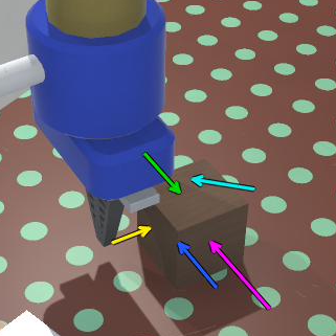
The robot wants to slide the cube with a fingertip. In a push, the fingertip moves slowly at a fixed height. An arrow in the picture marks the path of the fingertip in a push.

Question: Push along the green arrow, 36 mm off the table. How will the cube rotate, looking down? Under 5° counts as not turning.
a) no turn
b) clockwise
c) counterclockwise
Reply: a
